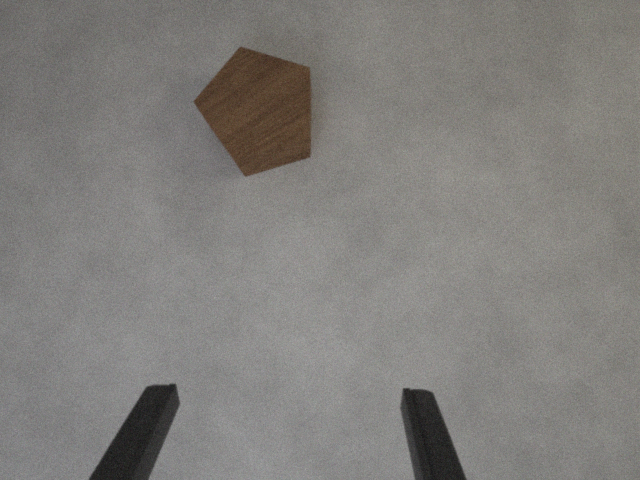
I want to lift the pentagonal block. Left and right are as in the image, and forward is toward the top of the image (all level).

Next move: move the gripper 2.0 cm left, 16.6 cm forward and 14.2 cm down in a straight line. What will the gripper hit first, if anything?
The pentagonal block
